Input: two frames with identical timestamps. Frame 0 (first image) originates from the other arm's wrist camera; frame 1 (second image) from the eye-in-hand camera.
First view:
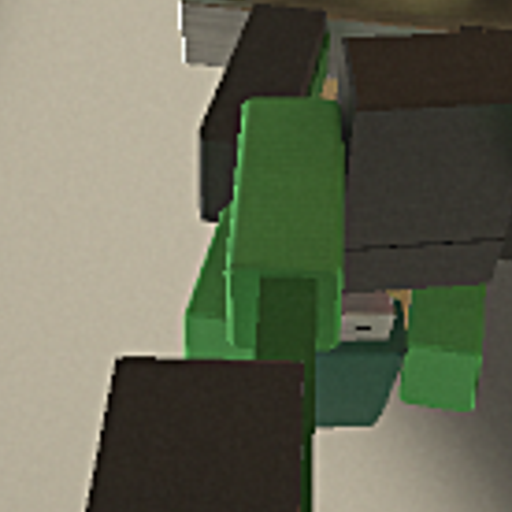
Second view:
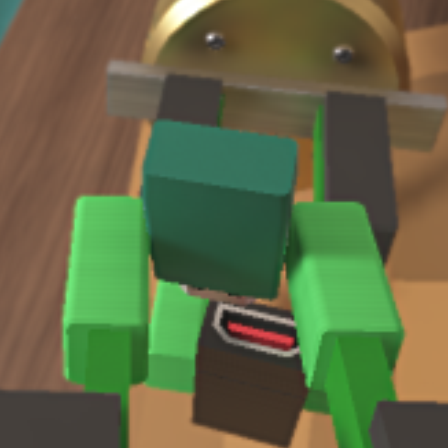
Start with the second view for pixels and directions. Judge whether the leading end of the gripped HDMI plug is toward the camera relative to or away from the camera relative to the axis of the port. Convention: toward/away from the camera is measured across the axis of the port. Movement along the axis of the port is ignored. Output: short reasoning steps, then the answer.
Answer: Tip at (218, 289), port at (260, 331)
Gap along the axis ≈ 7.8 mm
Pushed straight in, it lands at (216, 311)
Its miss has a component of 12.2 px away from the camera
Scale that way ≈ 5.05 px/mm
Offset = 12.2 / 5.05 = 2.4 mm
=> away
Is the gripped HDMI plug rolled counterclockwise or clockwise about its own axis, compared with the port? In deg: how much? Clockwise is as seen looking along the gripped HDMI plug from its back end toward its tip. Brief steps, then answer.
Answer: Across its tip, its midline runs from (178, 281) to (260, 296)
Matched to the port, that would run from (178, 280) to (259, 298)
So it's rolled about 3° counterclockwise
=> counterclockwise, 3 degrees
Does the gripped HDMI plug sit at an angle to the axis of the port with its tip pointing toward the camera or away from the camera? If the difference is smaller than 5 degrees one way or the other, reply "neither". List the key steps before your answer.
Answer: If it were straight, the gripped HDMI plug would be seen about 31° from end-on
It's seen about 24° from end-on
Its back end leans 31 - 24 = 7° toward the camera, so its tip points away from the camera
=> away
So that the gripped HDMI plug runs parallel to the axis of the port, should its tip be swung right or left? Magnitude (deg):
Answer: left, 2 degrees
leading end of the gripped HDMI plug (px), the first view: (342, 300)
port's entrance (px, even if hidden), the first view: (406, 254)
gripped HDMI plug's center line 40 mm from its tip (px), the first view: (319, 399)
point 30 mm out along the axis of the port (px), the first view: (386, 363)
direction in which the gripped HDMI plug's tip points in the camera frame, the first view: [0.06, -0.54, -0.84]
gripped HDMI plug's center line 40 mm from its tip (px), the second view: (219, 163)
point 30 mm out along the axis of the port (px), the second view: (280, 234)
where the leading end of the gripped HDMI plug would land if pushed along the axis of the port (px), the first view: (346, 269)
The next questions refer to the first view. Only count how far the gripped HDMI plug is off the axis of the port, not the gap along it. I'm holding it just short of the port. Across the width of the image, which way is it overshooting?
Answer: To the left.
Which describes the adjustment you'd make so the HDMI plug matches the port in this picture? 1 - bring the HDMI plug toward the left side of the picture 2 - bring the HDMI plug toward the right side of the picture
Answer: 2
